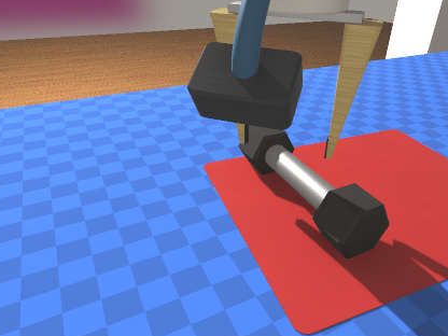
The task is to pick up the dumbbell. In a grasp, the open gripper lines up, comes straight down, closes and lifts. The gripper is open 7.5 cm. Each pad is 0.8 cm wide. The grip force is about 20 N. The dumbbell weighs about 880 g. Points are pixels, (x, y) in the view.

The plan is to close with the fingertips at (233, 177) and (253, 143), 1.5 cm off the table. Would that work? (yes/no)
no
